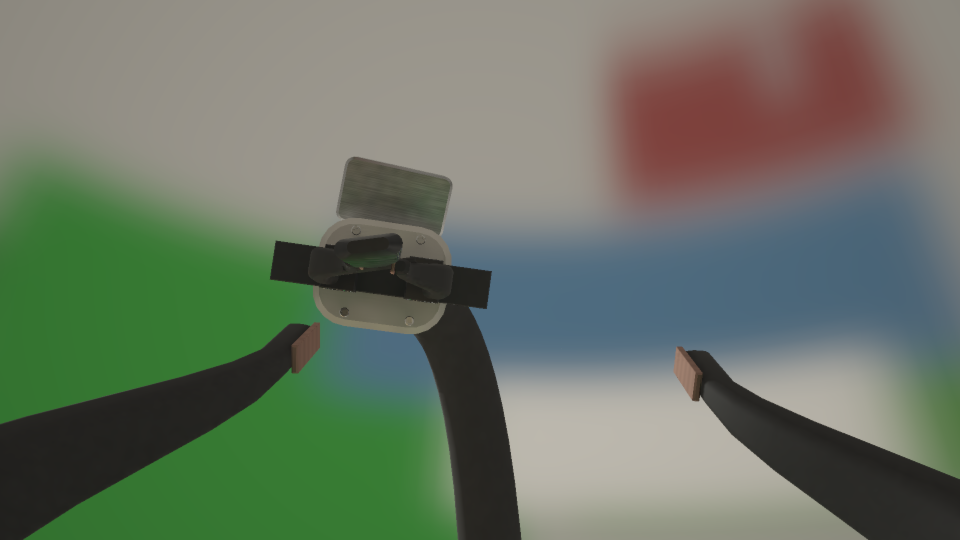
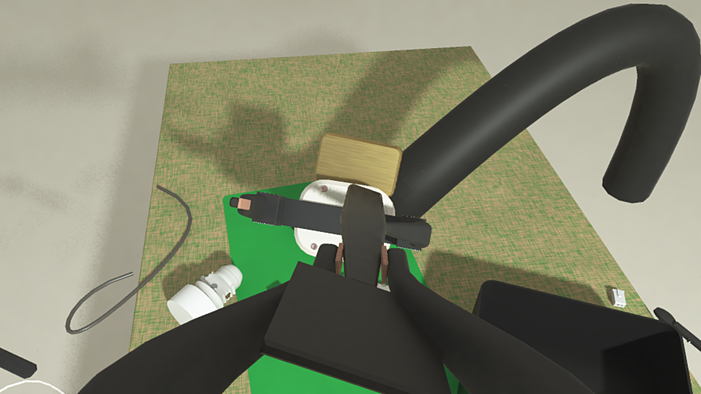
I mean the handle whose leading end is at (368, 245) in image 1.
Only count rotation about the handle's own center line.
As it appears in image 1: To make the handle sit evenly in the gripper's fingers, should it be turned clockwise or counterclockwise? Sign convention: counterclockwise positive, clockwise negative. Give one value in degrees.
-16

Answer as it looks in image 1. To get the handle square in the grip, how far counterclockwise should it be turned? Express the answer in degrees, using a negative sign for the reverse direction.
-16
